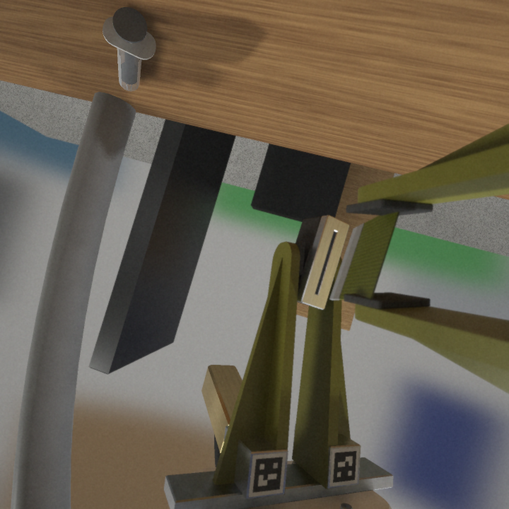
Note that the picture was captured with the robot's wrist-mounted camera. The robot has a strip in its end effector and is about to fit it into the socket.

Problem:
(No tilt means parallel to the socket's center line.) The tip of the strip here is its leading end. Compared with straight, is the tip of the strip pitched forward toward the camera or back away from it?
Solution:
The tip is pitched back away from the camera.
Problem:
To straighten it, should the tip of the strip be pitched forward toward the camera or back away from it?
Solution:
The tip should be pitched forward toward the camera.
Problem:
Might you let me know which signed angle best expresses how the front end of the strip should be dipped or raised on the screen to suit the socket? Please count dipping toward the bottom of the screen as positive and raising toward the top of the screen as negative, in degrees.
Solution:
-8°
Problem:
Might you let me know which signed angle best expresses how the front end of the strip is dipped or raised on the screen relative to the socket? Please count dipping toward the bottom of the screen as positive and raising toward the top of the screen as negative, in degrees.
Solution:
+8°
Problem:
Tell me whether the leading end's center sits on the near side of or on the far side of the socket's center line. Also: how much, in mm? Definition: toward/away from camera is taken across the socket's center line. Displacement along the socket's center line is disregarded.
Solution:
near side, 7.2 mm
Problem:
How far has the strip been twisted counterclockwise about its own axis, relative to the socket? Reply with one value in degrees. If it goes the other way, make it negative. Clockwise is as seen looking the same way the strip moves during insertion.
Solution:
-4
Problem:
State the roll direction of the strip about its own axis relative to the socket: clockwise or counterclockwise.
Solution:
clockwise
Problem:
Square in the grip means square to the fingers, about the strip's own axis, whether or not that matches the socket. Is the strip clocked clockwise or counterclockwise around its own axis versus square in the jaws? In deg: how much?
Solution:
clockwise, 21°
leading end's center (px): [342, 263]
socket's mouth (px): [326, 262]
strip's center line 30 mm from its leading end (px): [378, 252]
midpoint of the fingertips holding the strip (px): [368, 253]
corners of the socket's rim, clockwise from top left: [334, 230], [337, 231], [318, 294], [315, 293]
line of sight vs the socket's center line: 34°
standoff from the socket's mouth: 21.5 mm
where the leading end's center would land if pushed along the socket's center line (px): [313, 261]
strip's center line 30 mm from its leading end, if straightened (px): [403, 267]
